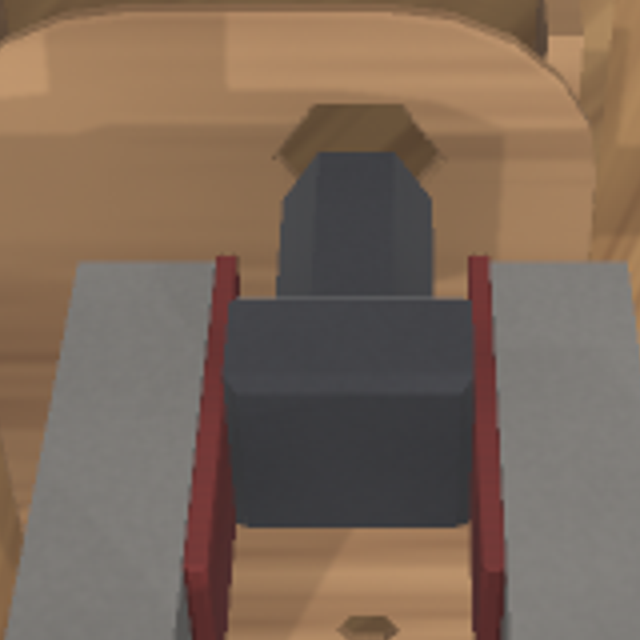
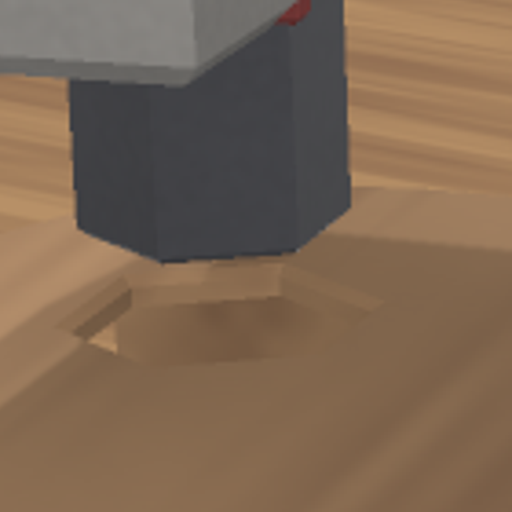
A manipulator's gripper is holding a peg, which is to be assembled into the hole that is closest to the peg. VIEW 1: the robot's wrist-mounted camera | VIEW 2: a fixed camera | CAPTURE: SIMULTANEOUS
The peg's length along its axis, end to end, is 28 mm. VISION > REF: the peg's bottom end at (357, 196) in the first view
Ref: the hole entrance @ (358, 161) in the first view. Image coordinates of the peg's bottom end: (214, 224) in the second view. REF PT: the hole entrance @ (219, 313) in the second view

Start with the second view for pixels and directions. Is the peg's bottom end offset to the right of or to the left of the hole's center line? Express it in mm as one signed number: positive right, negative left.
0.0
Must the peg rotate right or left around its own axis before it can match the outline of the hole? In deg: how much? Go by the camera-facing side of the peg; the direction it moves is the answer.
0°
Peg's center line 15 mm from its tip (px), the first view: (353, 331)
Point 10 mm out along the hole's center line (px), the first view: (356, 245)
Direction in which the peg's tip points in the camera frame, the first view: [0.00, -0.63, 0.78]
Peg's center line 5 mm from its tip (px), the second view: (209, 120)
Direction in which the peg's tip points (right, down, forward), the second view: [0.03, 0.92, 0.40]
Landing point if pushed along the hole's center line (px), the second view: (219, 313)
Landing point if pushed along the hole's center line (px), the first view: (358, 161)
